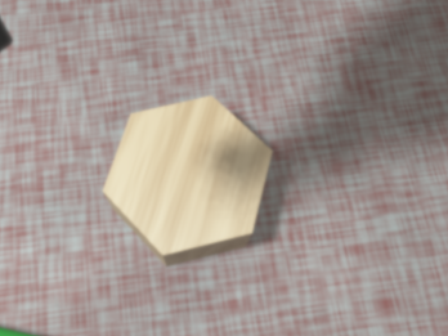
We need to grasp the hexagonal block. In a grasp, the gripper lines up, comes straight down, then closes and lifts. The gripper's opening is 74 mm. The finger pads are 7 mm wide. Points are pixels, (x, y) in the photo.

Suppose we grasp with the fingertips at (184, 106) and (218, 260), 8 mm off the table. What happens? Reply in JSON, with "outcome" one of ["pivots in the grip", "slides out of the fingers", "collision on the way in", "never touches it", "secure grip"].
{"outcome": "secure grip"}
